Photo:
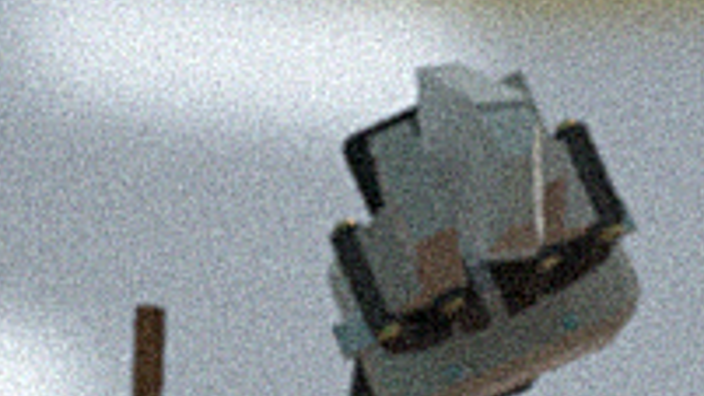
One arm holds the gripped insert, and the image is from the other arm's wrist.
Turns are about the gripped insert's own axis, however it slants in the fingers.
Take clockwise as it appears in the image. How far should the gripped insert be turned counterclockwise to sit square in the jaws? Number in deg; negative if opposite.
18

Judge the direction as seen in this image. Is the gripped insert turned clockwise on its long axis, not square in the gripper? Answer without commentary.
Yes

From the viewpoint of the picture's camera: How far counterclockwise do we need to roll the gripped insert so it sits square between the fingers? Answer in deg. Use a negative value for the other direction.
18

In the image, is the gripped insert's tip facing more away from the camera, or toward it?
Toward
